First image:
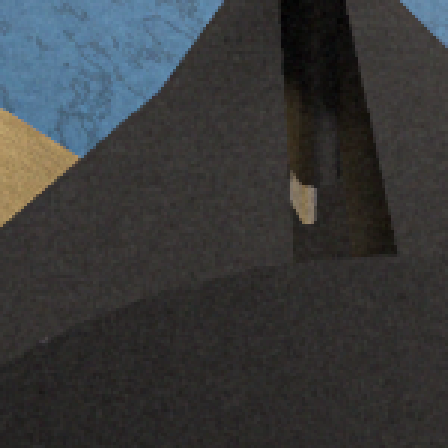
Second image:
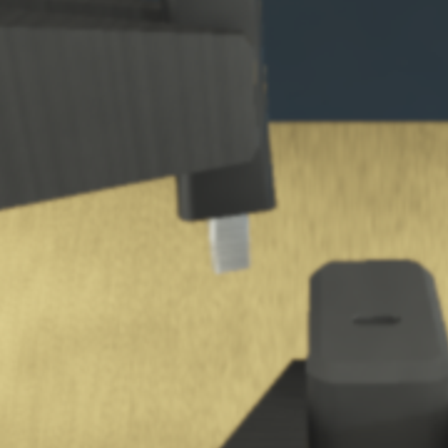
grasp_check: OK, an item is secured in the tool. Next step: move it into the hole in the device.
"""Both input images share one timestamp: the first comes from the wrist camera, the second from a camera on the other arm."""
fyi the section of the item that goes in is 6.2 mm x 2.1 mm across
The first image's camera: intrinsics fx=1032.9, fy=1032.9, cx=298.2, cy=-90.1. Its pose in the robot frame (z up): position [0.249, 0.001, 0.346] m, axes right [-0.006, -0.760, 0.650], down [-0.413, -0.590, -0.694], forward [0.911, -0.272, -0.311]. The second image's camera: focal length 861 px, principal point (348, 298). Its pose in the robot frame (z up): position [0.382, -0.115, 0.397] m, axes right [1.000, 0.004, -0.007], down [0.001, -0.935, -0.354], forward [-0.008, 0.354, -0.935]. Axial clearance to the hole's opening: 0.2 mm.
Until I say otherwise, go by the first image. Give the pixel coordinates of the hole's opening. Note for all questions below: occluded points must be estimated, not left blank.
(396, 116)

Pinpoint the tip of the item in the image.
(302, 210)

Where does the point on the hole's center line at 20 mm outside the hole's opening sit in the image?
(403, 7)

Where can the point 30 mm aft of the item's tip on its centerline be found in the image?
(306, 23)

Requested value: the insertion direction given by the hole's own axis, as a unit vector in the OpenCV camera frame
[-0.02, 0.91, 0.41]

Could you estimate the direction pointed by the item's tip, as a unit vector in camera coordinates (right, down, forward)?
[-0.02, 0.91, 0.41]

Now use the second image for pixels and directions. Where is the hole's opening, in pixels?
(376, 319)

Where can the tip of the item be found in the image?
(232, 268)

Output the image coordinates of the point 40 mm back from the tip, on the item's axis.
(211, 3)

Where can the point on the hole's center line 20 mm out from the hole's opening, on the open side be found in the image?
(378, 187)

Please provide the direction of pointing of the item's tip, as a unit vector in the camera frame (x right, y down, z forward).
[0.00, 0.87, 0.49]

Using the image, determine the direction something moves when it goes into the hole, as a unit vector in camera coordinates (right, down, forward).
[0.00, 0.87, 0.49]

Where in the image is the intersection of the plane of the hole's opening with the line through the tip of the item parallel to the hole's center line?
(232, 269)

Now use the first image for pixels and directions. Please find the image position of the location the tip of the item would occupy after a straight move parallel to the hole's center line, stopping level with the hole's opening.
(302, 210)

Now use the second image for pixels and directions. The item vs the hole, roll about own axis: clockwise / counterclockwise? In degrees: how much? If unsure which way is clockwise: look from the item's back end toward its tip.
Counterclockwise, 18°

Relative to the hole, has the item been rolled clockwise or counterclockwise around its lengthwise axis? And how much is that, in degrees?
Counterclockwise, 18°

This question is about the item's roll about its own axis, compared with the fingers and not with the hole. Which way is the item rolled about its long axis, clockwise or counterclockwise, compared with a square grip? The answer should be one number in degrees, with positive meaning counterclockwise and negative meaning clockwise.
18

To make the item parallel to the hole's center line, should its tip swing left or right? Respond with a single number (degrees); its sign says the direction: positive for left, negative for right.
0

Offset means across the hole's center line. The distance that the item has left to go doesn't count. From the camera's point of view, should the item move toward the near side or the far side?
Toward the near side.
